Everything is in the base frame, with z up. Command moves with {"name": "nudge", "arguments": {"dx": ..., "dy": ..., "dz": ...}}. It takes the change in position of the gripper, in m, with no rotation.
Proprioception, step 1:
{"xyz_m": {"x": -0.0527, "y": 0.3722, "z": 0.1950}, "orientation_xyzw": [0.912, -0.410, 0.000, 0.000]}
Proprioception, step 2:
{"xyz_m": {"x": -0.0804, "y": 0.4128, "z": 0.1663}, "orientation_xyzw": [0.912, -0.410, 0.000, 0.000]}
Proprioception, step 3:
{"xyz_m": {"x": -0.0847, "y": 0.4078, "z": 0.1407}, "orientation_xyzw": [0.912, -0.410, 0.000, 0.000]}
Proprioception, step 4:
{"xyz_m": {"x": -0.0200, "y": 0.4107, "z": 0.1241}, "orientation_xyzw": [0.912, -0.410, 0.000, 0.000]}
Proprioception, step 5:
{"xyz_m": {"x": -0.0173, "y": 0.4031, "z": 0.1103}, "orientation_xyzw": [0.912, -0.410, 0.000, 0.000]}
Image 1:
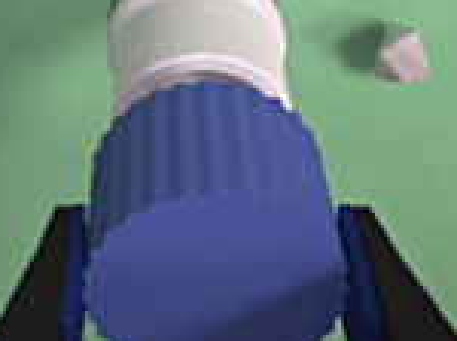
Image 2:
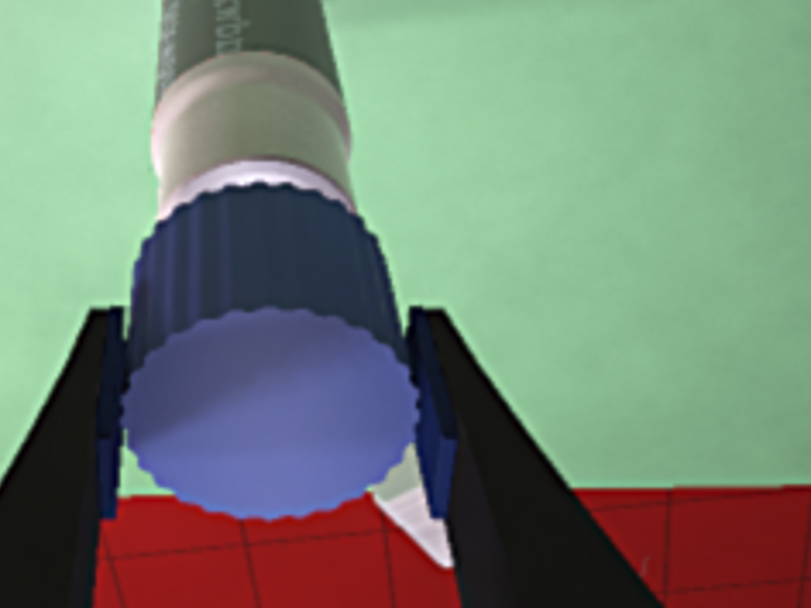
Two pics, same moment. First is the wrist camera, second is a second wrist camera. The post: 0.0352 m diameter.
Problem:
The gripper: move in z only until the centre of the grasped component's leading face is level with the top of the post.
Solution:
{"name": "nudge", "arguments": {"dx": 0.0000, "dy": 0.0000, "dz": -0.0091}}
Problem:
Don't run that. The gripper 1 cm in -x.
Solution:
{"name": "nudge", "arguments": {"dx": -0.0100, "dy": 0.0000, "dz": 0.0000}}
